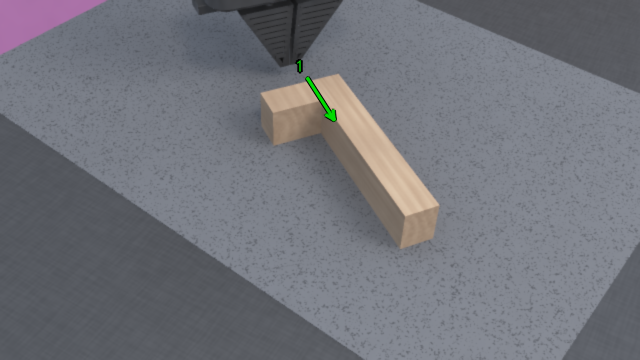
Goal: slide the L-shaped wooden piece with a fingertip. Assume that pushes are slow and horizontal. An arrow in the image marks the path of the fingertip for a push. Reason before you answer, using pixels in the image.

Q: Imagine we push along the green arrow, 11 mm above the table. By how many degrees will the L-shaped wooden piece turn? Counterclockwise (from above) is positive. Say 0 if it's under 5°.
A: Center of mass: [350, 145]
Path: [307, 78] to [334, 119]
Looking along the push, its line passes 1 mm left of the center of mass.
That leaves almost no lever to turn it.
Answer: 0
